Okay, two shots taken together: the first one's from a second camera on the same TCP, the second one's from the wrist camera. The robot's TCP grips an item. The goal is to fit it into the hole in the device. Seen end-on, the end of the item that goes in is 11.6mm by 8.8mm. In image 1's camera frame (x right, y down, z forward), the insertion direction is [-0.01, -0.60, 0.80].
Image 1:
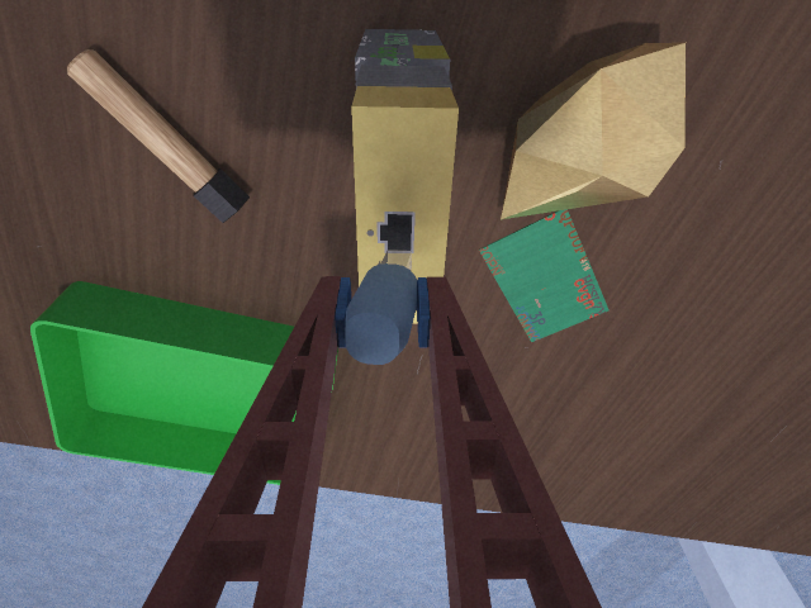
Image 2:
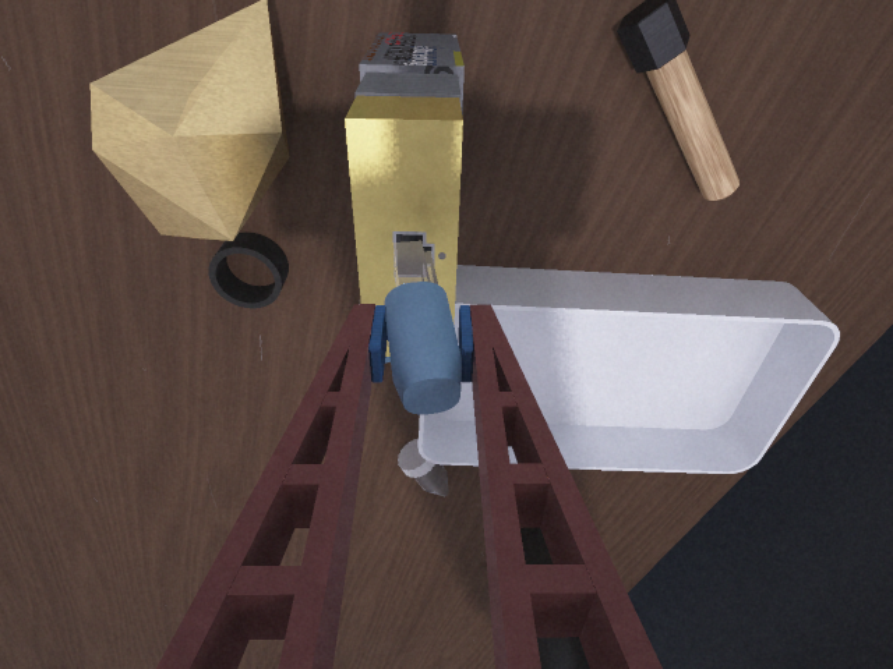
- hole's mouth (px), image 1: (399, 233)
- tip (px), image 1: (399, 269)
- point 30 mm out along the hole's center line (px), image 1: (400, 293)
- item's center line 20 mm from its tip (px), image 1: (387, 299)
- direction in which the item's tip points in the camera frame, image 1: [0.14, -0.41, 0.90]
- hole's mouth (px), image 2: (409, 255)
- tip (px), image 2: (407, 260)
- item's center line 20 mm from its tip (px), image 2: (418, 321)
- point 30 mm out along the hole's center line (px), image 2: (404, 321)
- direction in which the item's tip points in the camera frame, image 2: [-0.16, -0.74, 0.65]
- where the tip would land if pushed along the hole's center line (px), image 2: (409, 237)
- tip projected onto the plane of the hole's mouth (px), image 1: (399, 248)
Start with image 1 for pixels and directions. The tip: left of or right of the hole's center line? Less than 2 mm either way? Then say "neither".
neither
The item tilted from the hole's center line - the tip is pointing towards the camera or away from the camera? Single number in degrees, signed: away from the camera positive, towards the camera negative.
12
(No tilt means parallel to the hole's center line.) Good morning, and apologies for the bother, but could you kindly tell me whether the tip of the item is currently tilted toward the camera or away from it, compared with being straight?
Away
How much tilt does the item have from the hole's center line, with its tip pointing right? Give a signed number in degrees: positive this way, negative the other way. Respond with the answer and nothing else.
8
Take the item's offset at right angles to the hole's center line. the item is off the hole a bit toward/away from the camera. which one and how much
away, 5.0 mm
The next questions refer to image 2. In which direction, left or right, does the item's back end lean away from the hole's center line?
right
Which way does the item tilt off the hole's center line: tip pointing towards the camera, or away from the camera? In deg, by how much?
11 degrees towards
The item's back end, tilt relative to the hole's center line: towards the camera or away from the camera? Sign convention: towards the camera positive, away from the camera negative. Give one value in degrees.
-11
